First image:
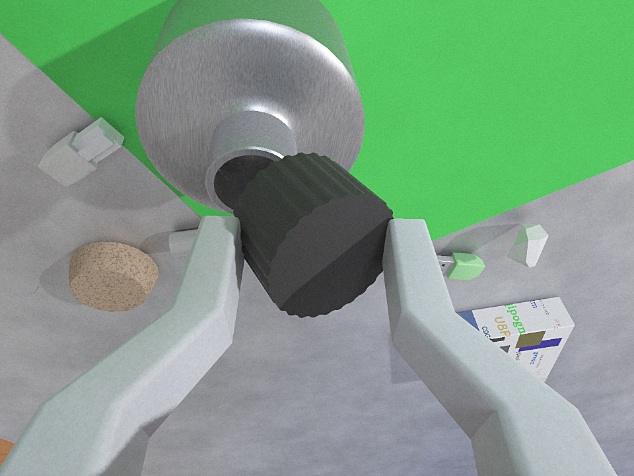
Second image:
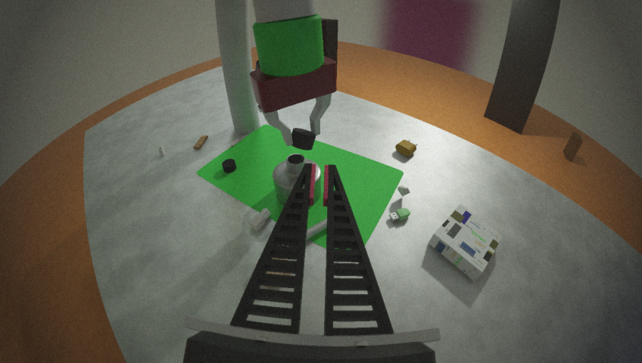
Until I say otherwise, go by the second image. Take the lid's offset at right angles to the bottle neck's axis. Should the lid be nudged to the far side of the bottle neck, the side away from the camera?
No
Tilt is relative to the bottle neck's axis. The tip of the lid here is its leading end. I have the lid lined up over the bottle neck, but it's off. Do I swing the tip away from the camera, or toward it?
Away from the camera.
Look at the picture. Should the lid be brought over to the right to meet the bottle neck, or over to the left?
left
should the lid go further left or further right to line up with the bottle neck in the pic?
further left
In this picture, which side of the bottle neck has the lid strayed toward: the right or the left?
It has strayed toward the right.
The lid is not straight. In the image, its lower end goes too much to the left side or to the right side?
left
